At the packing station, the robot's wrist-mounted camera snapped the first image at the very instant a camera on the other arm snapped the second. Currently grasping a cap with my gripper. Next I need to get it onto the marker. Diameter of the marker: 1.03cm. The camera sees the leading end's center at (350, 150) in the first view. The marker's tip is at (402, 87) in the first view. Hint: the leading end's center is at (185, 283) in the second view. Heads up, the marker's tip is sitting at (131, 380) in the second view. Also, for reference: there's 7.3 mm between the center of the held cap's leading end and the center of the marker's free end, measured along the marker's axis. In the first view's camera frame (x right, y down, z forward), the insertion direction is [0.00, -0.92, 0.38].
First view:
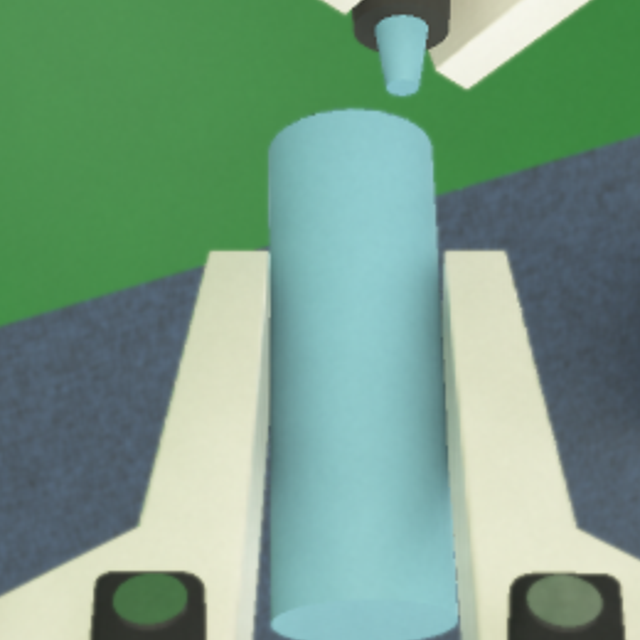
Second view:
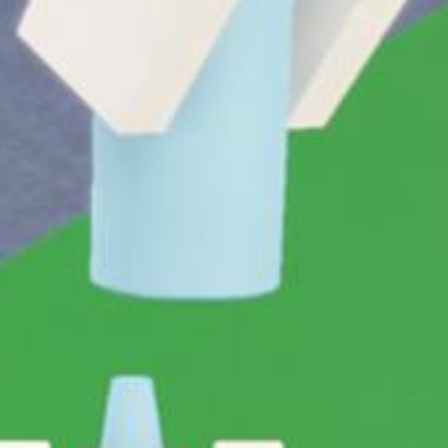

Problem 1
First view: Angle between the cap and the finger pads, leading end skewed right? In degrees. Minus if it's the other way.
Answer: -1.6
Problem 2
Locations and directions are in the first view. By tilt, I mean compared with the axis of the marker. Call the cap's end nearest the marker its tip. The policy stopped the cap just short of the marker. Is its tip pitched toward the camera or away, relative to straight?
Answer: Its tip is pitched away from the camera.
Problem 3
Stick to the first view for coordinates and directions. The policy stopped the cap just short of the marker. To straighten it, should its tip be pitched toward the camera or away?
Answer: Its tip should be pitched toward the camera.
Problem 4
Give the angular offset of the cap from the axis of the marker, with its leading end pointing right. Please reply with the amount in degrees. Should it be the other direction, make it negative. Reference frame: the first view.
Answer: -1.2
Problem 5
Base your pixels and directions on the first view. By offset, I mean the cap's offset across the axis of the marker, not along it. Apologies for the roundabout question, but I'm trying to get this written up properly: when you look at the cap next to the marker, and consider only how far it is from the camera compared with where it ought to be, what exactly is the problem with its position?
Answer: It's too close to the camera
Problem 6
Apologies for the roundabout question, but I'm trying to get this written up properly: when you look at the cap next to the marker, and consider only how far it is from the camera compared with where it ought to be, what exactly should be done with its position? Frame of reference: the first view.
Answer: Move it farther from the camera
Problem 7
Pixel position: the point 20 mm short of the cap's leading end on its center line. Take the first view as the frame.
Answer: (356, 350)
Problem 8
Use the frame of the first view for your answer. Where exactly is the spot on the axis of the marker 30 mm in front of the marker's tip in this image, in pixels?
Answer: (409, 388)
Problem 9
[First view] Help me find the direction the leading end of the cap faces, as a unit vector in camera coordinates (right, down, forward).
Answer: [-0.02, -0.90, 0.43]
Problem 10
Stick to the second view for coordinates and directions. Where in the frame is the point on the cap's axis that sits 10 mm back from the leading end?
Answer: (189, 156)
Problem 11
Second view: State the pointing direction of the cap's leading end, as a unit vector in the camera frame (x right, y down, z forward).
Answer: [-0.03, 0.96, 0.29]
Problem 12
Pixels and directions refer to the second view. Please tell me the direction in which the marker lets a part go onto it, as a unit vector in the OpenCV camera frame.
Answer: [0.00, 0.97, 0.24]
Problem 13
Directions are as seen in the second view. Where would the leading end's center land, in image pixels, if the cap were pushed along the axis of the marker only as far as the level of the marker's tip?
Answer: (184, 373)
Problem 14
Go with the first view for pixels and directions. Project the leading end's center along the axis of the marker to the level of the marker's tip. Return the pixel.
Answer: (349, 81)
